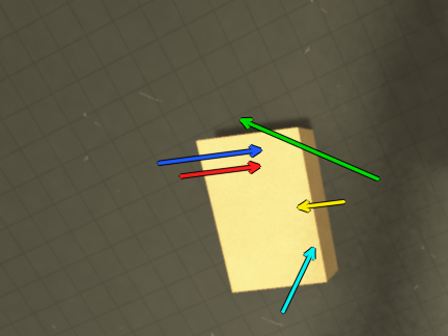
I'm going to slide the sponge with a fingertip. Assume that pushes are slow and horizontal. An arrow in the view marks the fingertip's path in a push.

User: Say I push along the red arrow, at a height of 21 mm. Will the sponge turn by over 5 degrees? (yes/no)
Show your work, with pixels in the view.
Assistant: The push goes from (181, 176) to (258, 166).
In the view, it goes mostly right.
The center of mass is at (273, 210). Projected to the push's height, it's at (269, 211).
The push's line passes above the center of mass.
Pushing right, above the center of mass, turns it clockwise.
Answer: yes
